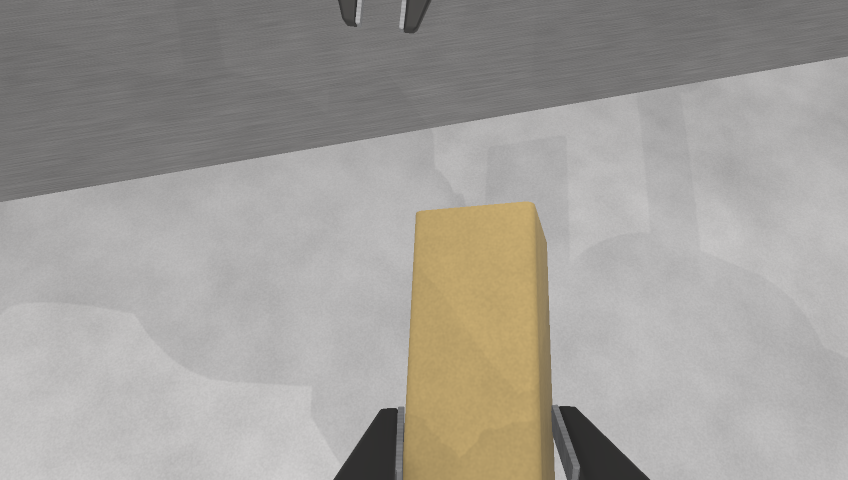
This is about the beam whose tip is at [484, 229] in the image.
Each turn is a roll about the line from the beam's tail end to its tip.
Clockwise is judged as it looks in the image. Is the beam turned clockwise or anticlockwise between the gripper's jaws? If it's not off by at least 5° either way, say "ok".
anticlockwise
